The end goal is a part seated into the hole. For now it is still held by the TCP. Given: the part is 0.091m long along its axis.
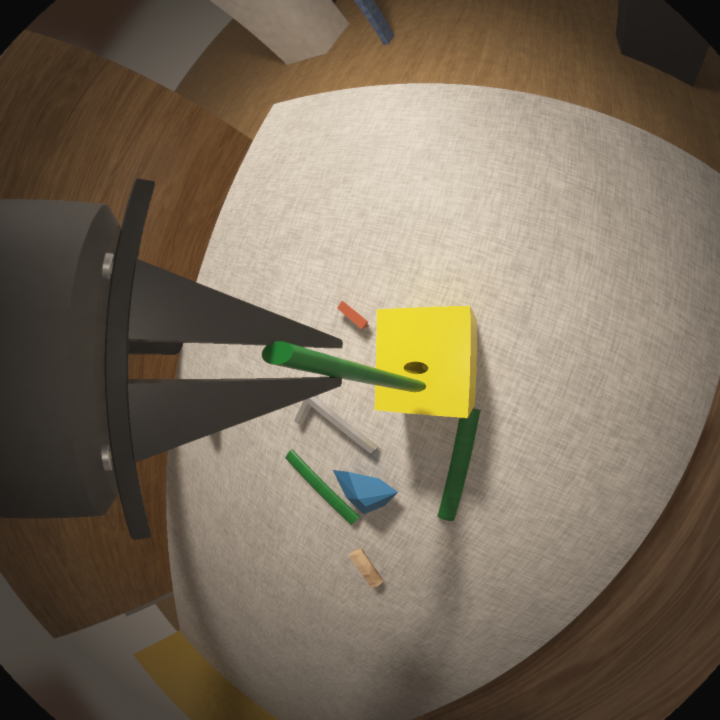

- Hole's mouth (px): (415, 367)
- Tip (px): (413, 385)
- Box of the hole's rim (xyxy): [403, 361, 428, 374]
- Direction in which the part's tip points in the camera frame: [0.57, 0.17, 0.80]
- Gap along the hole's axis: 12.9 mm
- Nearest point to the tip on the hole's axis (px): (409, 368)
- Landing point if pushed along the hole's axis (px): (420, 384)

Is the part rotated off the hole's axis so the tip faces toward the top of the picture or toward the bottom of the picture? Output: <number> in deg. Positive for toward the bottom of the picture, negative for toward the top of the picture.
+11

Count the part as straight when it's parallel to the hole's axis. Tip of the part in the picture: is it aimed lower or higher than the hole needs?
lower

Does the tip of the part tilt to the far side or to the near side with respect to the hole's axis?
Near side
